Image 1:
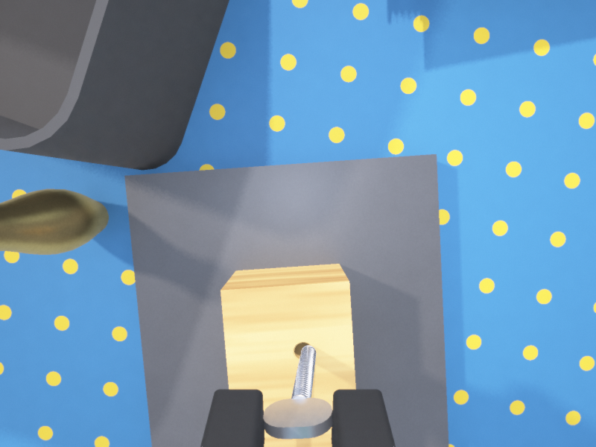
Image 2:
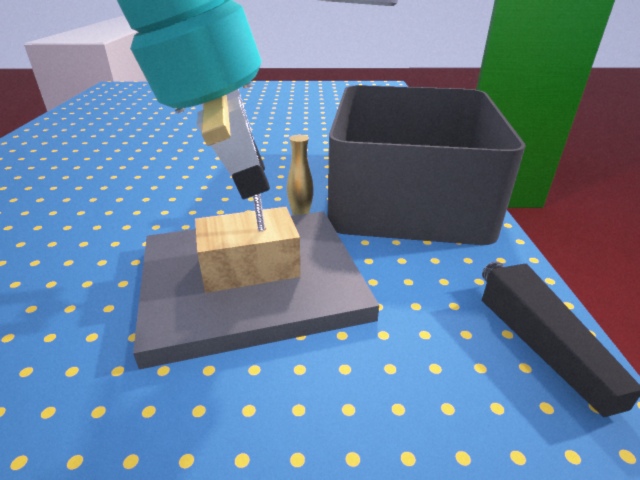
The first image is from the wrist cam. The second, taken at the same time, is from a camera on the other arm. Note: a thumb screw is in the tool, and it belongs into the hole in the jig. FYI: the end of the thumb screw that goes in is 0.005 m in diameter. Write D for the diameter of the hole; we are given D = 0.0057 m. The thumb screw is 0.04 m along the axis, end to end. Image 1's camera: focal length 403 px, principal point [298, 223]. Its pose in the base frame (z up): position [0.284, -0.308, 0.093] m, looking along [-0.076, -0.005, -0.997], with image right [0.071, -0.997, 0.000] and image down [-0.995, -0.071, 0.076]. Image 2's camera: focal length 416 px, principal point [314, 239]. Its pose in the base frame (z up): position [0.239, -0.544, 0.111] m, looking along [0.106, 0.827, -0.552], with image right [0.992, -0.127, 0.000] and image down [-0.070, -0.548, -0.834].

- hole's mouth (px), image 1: [303, 351]
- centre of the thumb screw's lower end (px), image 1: [308, 352]
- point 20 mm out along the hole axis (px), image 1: [304, 381]
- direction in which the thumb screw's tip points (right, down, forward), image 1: [0.10, -0.13, 0.99]
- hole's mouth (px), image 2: [261, 228]
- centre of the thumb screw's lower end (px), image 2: [261, 229]
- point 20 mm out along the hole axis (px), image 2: [259, 201]
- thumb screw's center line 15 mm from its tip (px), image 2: [258, 208]
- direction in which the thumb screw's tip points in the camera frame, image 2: [0.07, 0.88, 0.48]
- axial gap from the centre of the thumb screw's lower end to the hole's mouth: 0.4 mm
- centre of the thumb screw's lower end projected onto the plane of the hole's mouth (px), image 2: [261, 230]
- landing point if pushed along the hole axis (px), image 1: [308, 351]

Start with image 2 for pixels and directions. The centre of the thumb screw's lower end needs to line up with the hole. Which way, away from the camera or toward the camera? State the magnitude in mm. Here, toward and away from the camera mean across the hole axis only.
1.7 mm away

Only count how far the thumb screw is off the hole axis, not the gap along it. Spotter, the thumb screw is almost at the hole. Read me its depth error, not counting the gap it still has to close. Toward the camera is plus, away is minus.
+1.7 mm

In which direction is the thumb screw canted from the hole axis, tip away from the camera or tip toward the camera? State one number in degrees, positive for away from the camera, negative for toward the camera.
-5

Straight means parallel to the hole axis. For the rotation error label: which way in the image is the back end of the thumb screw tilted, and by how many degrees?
Left, 3°

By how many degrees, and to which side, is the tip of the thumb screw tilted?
3° to the right

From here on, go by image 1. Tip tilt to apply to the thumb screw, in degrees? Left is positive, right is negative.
+6°

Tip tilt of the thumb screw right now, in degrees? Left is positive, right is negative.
-6°
